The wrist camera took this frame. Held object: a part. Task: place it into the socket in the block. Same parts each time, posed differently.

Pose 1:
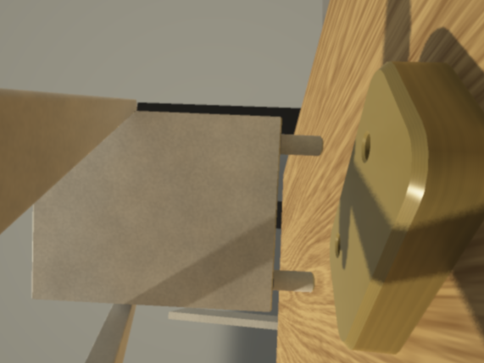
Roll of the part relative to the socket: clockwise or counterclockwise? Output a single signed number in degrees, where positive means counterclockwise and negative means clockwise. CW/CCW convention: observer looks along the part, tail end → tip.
38
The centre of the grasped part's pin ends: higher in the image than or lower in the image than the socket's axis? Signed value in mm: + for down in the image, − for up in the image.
4.2
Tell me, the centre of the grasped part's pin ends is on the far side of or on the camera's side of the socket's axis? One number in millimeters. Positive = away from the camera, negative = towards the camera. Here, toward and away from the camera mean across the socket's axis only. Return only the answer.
0.4
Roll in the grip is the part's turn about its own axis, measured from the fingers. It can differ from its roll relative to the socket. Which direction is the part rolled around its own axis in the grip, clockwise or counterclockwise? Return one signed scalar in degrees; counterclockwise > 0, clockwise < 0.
16
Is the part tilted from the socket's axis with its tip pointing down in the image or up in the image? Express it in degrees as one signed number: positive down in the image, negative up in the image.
-1
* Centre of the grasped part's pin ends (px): [317, 214]
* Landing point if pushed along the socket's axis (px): [349, 216]

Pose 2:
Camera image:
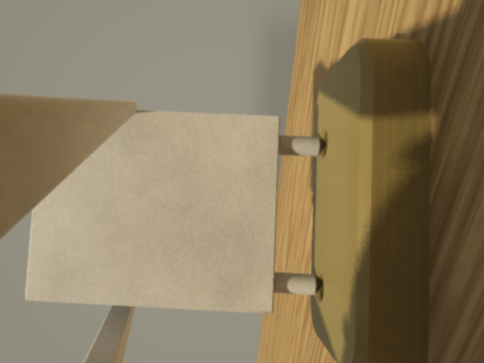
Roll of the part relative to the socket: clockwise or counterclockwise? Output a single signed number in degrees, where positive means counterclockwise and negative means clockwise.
0
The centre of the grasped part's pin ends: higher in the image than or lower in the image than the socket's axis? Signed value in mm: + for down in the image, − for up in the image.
0.3
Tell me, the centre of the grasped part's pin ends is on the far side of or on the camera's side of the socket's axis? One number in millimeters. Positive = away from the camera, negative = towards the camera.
4.4
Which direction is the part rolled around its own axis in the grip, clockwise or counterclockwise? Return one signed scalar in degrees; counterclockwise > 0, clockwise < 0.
24
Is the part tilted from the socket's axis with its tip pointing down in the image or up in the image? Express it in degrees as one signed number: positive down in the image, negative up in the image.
0
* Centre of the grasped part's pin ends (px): [317, 214]
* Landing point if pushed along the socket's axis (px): [317, 214]

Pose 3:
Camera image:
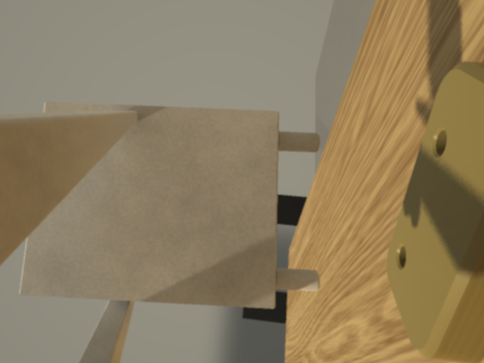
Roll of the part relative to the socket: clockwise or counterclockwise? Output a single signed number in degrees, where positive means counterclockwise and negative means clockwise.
39
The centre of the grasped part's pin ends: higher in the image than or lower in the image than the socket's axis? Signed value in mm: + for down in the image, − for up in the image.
4.1
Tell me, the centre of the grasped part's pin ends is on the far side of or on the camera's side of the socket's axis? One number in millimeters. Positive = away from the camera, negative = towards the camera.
-5.5
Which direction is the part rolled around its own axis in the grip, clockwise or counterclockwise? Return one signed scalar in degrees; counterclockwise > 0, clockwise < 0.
30
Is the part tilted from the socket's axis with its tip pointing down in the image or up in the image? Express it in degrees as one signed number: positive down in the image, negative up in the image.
-3
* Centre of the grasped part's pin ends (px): [317, 209]
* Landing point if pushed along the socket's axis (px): [425, 219]

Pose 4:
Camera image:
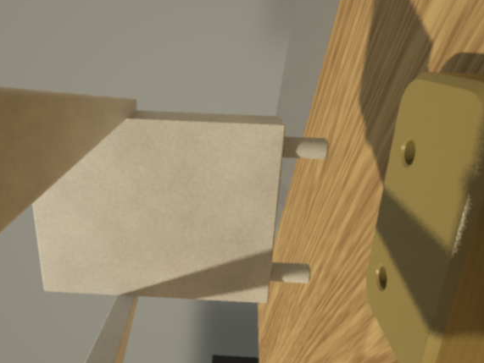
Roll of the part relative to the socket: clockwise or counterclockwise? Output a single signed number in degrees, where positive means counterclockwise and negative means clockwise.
0
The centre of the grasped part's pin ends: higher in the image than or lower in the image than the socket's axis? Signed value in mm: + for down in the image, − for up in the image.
0.0
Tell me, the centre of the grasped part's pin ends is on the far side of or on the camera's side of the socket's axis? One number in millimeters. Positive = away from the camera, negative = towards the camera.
0.0
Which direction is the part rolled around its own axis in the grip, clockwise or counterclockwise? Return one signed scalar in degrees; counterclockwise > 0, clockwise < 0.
0
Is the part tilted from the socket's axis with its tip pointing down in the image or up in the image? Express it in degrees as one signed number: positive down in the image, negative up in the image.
0
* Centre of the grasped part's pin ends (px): [317, 214]
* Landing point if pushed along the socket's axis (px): [393, 218]

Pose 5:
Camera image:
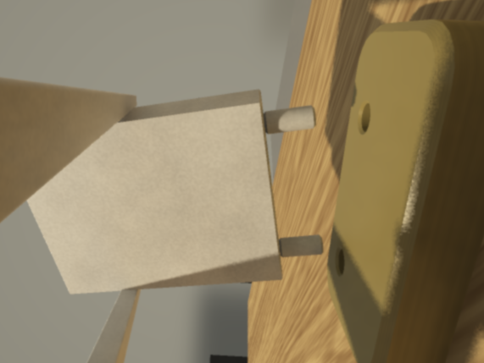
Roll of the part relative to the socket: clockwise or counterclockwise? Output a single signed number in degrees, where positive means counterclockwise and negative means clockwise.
-8
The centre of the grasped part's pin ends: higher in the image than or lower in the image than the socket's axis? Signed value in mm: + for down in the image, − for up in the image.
-1.8
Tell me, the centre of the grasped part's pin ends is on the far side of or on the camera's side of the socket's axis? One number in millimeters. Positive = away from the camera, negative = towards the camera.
5.2
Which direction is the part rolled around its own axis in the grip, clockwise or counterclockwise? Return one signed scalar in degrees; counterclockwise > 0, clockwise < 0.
-9
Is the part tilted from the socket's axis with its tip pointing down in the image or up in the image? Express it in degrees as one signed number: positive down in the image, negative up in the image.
-9
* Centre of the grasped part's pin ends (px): [318, 185]
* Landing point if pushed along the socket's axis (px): [344, 187]

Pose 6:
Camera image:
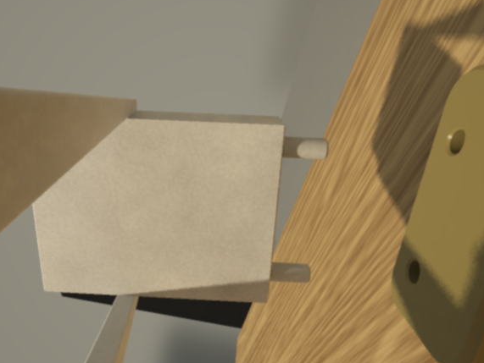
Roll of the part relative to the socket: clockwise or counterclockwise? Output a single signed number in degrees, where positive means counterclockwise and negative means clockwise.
-6
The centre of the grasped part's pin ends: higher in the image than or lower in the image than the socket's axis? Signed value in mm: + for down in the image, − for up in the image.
7.2
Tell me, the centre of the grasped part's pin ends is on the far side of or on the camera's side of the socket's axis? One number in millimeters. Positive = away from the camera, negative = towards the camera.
1.5
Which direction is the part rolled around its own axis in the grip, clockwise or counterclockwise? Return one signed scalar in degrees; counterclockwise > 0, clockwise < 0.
0
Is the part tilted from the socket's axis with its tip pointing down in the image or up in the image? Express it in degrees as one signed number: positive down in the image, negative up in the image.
-8
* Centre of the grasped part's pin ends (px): [317, 214]
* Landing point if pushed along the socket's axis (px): [425, 234]

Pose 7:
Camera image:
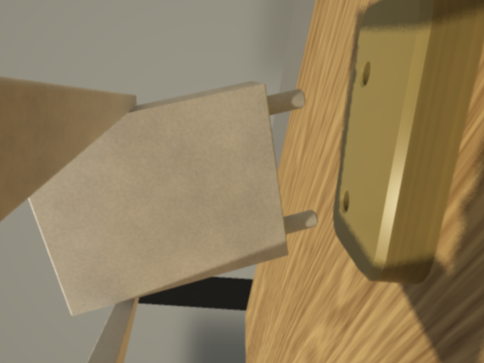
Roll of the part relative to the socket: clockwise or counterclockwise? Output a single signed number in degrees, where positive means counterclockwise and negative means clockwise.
-3
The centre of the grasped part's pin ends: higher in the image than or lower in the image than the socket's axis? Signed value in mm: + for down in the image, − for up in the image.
7.1
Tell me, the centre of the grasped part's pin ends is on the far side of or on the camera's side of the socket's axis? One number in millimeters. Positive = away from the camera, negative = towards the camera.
1.4
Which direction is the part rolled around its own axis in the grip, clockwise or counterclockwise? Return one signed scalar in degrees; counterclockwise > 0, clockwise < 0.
3
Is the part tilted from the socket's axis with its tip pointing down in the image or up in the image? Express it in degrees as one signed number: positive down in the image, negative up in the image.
-16
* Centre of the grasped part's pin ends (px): [308, 161]
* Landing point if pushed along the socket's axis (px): [350, 163]

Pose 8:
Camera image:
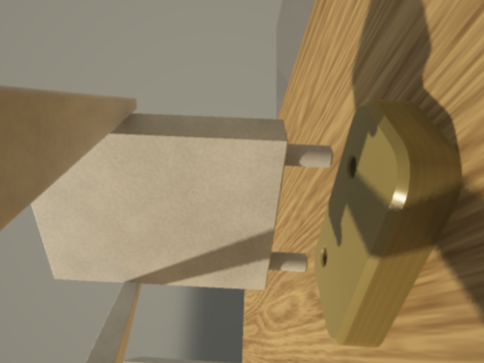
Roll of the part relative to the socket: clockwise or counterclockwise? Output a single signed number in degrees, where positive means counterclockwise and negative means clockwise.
1
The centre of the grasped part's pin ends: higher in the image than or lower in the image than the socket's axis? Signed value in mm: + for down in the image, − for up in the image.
0.2
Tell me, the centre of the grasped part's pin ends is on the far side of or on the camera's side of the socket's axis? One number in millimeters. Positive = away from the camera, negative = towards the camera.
-18.6
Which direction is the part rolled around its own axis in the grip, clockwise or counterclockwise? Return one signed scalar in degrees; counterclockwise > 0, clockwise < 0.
-15
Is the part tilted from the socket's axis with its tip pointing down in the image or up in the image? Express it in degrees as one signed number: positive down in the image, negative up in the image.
-1
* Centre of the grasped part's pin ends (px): [317, 214]
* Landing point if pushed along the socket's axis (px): [356, 217]
